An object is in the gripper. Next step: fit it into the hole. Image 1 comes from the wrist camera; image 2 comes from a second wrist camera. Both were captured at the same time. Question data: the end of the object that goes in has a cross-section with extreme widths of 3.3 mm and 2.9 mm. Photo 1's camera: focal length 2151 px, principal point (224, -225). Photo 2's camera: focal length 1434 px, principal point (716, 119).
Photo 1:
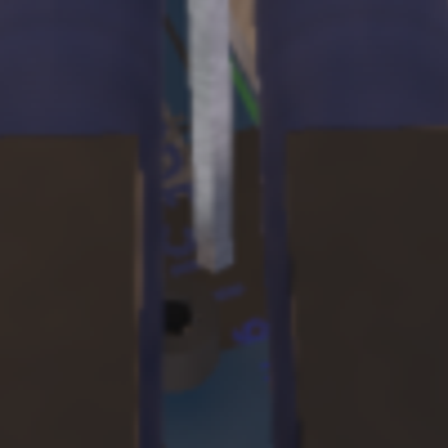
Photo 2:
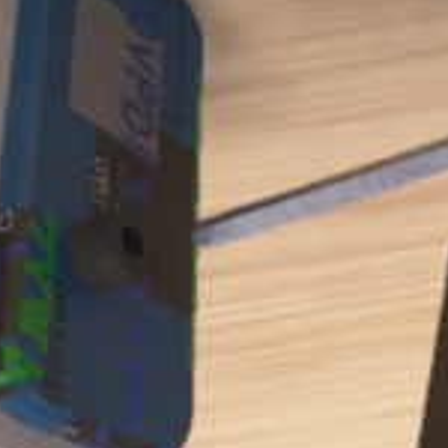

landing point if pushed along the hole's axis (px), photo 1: (214, 293)
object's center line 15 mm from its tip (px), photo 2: (321, 196)

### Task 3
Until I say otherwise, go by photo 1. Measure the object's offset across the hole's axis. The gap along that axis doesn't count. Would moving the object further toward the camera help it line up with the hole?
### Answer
Yes

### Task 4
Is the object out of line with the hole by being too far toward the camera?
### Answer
No
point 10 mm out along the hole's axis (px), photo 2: (218, 212)

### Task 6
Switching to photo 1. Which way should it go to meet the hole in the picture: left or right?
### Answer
Left

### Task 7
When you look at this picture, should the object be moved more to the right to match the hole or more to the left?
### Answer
left
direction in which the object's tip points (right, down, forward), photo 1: [0.01, 0.77, 0.64]
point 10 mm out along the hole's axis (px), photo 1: (169, 235)
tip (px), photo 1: (214, 256)
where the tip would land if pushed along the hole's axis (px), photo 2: (161, 249)

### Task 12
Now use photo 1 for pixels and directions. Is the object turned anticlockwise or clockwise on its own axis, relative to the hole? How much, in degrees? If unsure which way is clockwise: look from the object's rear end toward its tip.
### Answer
Unclear from this view: probably between 46° clockwise and 16° clockwise. I'd look again from closer, or from another side.
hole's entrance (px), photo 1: (171, 314)
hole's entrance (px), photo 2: (135, 241)
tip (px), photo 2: (199, 236)
